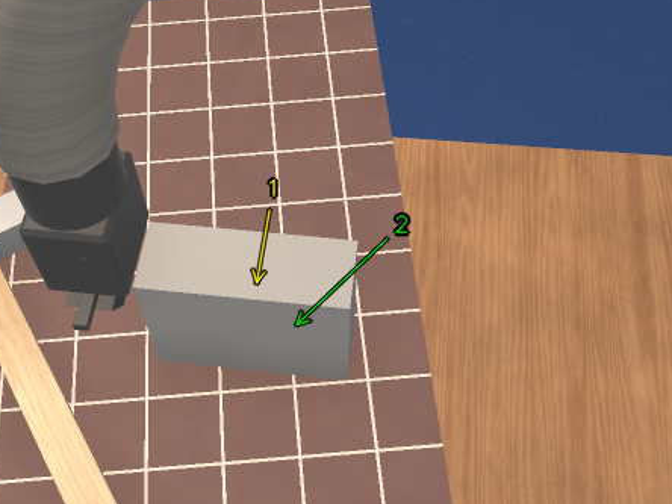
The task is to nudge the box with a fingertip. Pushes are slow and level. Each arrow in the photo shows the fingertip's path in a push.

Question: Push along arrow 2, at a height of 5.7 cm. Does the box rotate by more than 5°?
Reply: Yes
